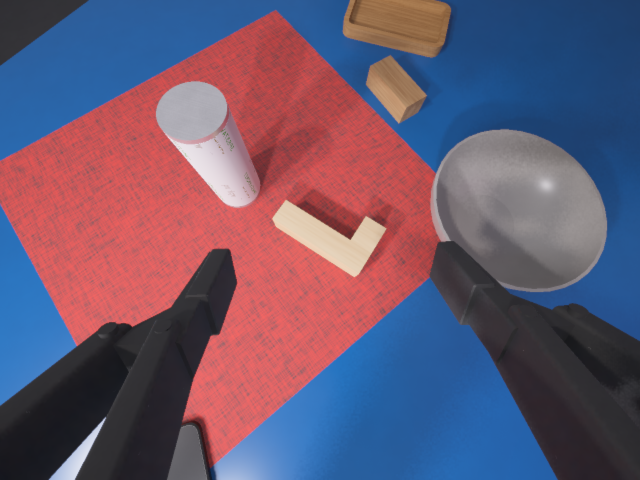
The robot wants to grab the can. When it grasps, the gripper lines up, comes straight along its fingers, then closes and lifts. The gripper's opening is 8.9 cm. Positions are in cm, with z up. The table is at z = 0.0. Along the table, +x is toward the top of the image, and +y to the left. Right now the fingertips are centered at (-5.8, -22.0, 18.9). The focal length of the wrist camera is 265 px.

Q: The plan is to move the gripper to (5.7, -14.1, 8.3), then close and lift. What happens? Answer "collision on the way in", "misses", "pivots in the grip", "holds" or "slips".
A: collision on the way in

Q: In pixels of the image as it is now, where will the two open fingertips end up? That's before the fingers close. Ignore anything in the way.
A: (192, 161) and (288, 159)

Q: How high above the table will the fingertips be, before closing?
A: 8.3 cm
